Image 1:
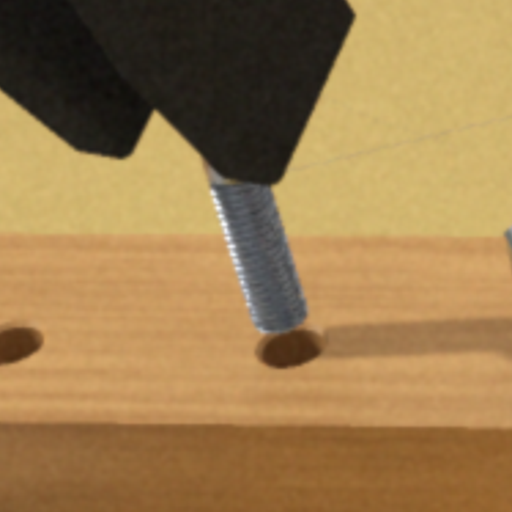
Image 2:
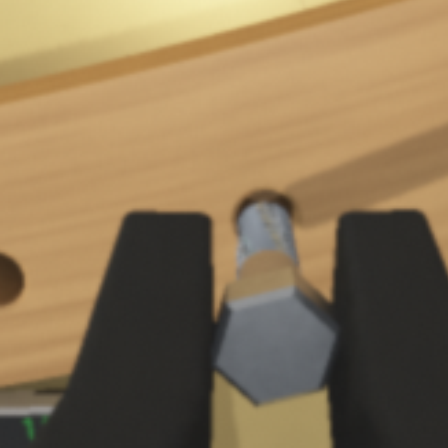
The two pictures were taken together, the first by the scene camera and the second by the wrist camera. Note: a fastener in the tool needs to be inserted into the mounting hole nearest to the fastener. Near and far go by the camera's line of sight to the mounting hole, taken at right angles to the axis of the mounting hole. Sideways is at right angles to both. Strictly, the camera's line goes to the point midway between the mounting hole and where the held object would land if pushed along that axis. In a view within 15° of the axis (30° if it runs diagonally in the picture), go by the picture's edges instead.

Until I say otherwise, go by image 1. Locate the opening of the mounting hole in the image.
(292, 345)
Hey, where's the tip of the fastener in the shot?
(281, 318)
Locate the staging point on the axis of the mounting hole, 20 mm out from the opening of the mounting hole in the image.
(235, 163)
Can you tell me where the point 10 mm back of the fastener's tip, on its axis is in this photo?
(253, 228)
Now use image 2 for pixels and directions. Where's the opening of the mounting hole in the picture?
(266, 219)
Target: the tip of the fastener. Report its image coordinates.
(264, 227)
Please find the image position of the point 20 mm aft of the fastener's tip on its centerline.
(270, 292)
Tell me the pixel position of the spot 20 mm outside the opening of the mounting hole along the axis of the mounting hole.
(273, 281)
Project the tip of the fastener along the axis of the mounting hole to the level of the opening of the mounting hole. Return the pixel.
(263, 219)
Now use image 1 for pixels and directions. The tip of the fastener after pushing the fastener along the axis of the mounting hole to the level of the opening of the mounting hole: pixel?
(289, 344)
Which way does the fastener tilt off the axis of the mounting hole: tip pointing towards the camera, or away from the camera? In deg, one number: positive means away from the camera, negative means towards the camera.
0
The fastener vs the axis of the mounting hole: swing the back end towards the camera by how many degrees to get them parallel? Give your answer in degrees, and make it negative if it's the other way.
0
